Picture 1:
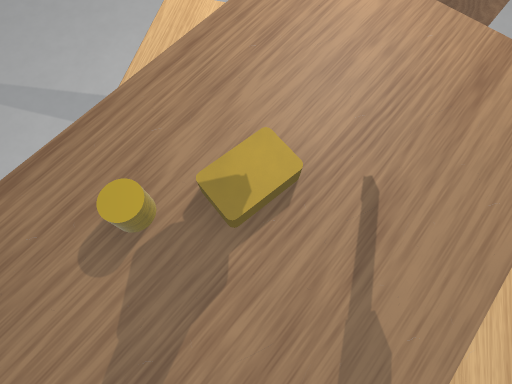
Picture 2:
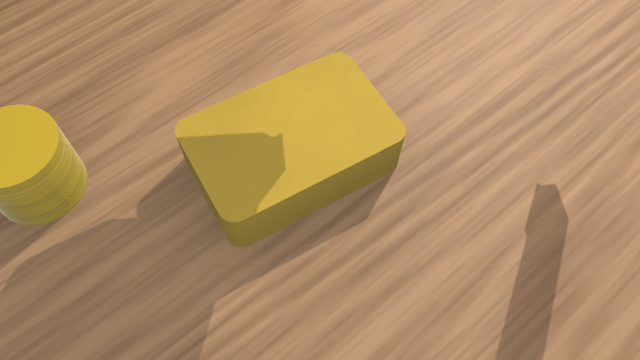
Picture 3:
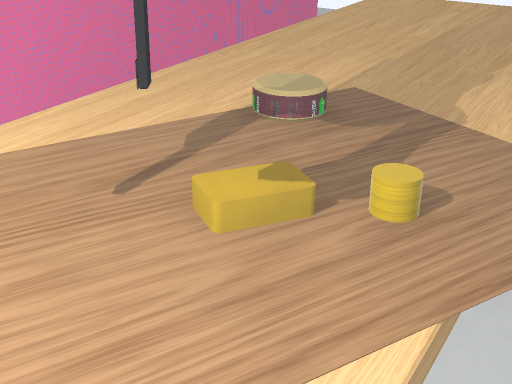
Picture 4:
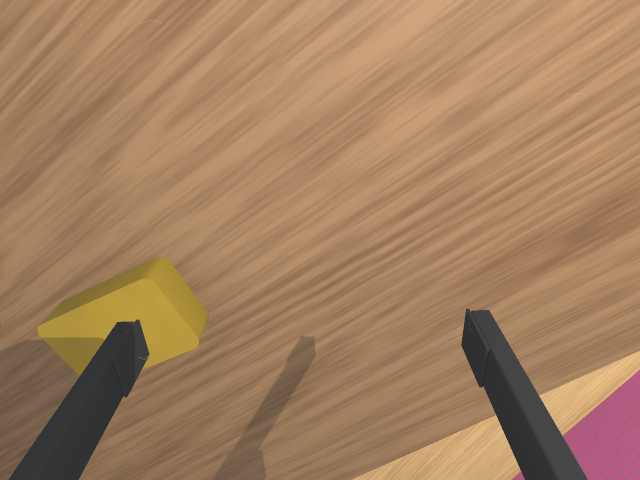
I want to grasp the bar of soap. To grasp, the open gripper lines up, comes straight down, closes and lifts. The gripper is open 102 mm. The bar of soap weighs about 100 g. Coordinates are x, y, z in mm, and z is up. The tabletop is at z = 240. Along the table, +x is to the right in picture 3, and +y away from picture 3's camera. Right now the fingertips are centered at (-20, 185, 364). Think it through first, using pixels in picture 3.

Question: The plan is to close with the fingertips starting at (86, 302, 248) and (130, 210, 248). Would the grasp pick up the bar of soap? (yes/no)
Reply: Open fingertips: (232, 181) and (288, 232)
Their height above the table: 8 mm
Way in: clear.
The fingers overlap it by 18 mm from their tips.
Width at the pads: 56 mm
Once gripped, the pads press on it head-on.
Weight: about 100 g
Center of mass: (253, 195), 1 mm horizontally from the middle of where it's gripped
The pads can hold that.
Answer: yes
